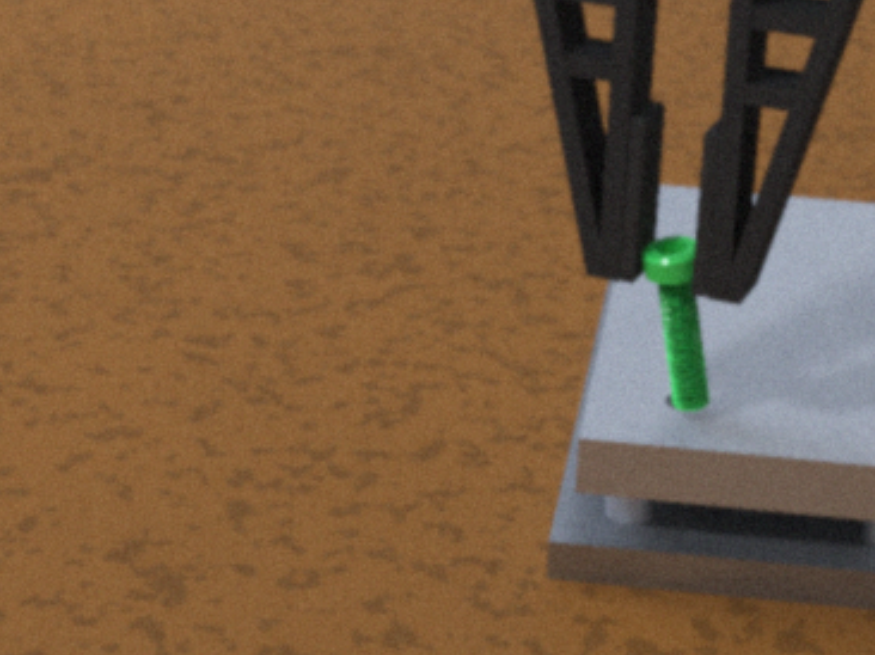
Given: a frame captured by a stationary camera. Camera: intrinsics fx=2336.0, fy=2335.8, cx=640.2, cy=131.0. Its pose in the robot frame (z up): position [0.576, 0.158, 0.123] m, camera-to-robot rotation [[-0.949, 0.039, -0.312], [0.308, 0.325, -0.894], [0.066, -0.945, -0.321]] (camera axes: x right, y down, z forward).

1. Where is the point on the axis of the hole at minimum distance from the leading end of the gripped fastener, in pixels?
(687,388)
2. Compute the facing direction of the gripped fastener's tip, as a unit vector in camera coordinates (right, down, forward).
[0.12, 0.91, 0.39]
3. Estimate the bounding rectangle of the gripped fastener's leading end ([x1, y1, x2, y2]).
[673, 393, 710, 412]
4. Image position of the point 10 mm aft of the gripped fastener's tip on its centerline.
(680,319)
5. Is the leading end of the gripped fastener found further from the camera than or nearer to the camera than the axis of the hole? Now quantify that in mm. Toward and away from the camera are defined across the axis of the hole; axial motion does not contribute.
3.5 mm nearer
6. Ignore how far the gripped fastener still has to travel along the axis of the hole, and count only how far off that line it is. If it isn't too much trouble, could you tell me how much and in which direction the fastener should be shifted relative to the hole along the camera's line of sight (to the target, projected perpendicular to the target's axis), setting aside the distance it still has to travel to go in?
3.5 mm away from the camera
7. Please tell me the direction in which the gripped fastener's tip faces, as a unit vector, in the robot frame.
[-0.20, -0.01, -0.98]
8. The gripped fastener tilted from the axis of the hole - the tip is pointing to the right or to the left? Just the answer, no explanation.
Right
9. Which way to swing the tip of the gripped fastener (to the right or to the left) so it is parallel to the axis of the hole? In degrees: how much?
10° left
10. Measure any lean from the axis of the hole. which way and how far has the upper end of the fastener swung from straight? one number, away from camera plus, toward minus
-5°
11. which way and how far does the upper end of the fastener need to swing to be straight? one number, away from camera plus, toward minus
+5°
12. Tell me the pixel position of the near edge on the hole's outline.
(685,410)
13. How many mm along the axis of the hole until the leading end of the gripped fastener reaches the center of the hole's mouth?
1.6 mm
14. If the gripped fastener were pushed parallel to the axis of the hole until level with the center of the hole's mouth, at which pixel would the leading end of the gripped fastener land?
(690,416)
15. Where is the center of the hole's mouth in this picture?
(686,401)
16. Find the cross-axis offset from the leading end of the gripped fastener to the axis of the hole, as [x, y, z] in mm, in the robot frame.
[-0.7, -3.4, 0.0]
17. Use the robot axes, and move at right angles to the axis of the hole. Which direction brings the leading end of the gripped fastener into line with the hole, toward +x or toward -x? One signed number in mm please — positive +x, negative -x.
-0.7
